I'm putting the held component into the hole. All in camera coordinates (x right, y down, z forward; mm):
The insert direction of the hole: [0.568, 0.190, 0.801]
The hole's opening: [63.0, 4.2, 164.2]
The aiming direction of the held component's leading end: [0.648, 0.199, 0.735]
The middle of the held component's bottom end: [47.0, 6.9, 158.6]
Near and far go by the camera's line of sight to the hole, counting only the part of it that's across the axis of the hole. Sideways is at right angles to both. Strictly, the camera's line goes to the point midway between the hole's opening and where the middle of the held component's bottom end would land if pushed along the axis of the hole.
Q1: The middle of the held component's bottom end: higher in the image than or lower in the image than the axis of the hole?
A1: lower
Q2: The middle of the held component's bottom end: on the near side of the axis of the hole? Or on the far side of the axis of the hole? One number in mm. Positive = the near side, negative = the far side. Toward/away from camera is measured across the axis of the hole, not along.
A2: -6.2
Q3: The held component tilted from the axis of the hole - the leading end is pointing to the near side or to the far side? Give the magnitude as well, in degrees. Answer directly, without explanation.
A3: 5.5 degrees to the near side
